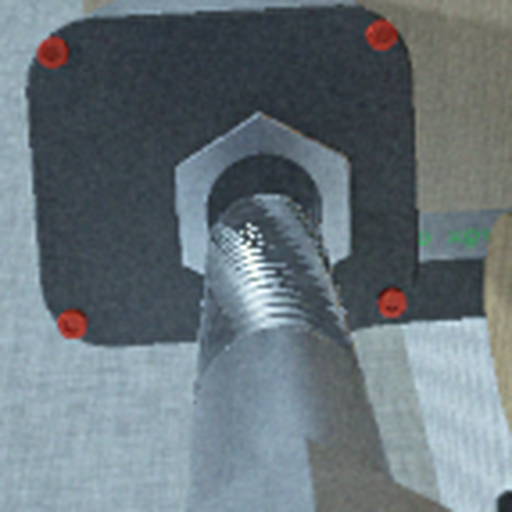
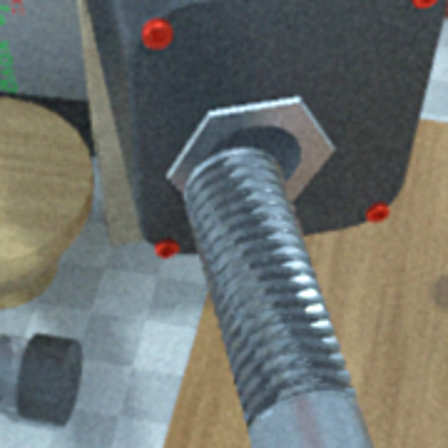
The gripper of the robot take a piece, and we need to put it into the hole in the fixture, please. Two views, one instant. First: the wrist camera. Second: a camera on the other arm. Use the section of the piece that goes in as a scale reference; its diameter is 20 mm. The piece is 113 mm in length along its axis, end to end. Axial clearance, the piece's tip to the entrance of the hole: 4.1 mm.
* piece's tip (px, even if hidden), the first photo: [264, 248]
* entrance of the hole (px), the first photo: [264, 211]
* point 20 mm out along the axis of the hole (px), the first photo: [268, 248]
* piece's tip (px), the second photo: [231, 182]
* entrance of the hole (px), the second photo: [251, 164]
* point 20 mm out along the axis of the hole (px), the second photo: [276, 240]
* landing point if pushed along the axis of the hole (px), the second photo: [226, 167]
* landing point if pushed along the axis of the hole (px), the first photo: [264, 240]
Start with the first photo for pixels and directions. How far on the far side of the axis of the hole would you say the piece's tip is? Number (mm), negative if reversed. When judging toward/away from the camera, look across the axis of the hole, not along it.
5.1
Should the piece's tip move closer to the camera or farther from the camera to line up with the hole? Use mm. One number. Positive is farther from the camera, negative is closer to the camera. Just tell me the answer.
-5.1
